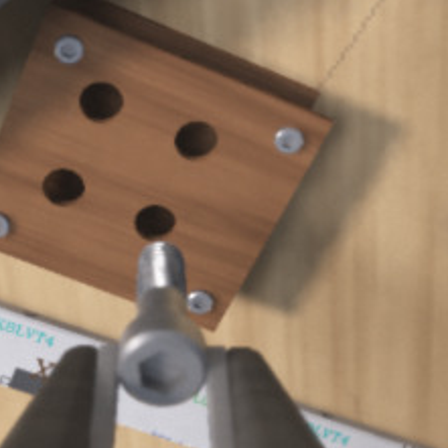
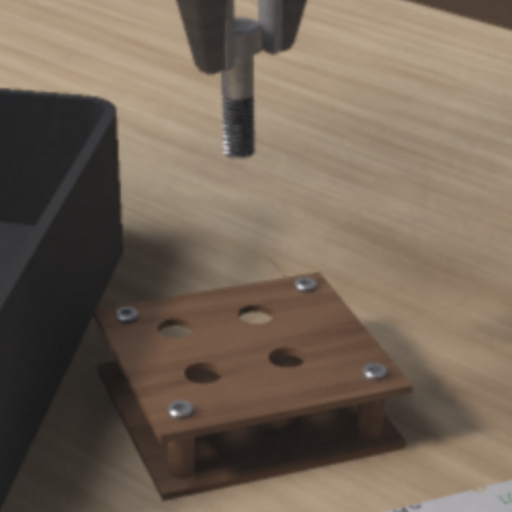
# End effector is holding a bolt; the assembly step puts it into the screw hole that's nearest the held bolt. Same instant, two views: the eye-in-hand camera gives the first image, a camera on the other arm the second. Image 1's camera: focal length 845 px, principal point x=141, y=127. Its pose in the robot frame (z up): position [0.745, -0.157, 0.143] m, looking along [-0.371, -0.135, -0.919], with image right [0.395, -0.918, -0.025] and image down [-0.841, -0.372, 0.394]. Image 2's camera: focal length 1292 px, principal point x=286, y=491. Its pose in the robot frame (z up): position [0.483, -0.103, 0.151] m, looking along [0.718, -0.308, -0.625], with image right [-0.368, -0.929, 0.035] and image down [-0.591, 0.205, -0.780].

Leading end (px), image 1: x=161, y=261
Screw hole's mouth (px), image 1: x=196, y=141
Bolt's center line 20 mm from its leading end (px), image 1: x=162, y=354
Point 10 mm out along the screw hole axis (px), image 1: x=198, y=167
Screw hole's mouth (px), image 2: x=255, y=314
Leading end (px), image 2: x=239, y=153
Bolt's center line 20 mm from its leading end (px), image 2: x=236, y=42
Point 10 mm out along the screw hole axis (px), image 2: x=257, y=270
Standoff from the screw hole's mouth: 36 mm
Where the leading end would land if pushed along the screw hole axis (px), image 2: x=237, y=324
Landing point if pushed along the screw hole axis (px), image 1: x=162, y=143

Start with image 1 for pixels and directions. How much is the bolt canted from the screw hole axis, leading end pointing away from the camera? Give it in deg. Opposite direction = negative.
3

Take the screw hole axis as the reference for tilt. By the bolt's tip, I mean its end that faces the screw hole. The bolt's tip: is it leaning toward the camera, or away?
away

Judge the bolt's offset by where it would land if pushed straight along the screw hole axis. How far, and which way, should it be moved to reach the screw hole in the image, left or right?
6 mm right

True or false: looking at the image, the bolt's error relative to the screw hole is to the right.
False
